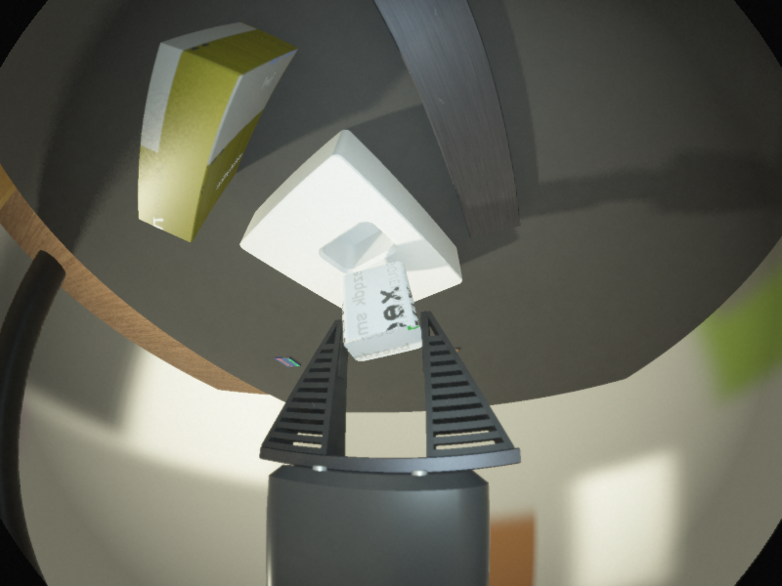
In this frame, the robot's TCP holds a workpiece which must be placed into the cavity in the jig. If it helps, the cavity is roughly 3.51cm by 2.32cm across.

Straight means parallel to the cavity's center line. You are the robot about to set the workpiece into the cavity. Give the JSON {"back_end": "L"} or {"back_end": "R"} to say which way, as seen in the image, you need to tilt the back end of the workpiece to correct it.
{"back_end": "L"}

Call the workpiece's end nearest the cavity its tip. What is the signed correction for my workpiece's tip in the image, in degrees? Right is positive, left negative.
8°

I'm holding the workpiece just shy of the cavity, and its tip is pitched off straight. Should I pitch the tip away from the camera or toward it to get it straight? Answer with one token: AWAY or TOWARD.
TOWARD

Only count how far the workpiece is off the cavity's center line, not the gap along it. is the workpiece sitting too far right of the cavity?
yes

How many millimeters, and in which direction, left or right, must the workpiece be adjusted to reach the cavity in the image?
11.0 mm, left

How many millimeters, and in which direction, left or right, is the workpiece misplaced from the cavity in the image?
11.0 mm, right

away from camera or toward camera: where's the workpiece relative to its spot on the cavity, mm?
away from camera, 11.0 mm

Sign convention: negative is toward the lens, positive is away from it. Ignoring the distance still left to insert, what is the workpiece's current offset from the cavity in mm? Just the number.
11.0

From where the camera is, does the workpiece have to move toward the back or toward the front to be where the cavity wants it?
front

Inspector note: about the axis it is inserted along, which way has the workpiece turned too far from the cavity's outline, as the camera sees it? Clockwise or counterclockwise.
clockwise
